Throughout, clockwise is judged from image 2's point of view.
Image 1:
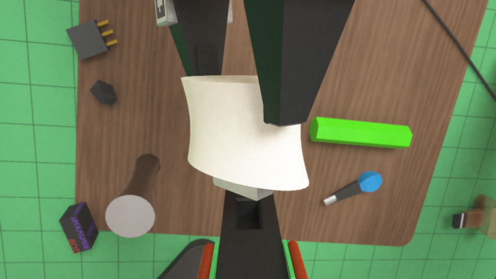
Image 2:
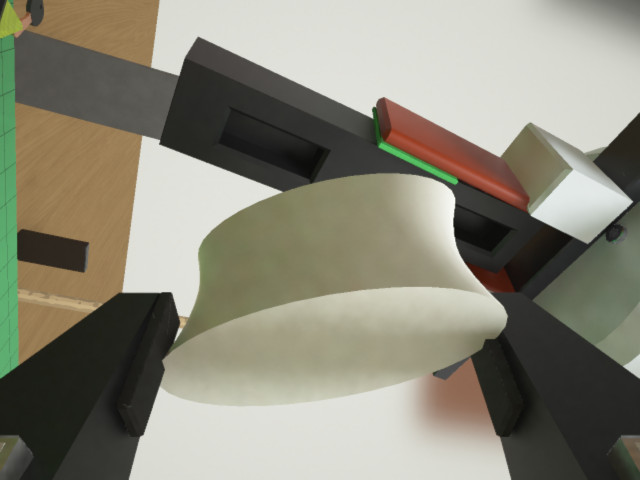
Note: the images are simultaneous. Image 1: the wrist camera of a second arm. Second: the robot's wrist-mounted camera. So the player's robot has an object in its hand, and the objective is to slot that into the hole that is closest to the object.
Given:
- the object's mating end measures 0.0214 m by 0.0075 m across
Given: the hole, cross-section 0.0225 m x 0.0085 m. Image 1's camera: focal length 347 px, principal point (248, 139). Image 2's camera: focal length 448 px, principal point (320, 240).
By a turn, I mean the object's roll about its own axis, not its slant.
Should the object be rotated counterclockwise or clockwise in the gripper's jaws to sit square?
Clockwise
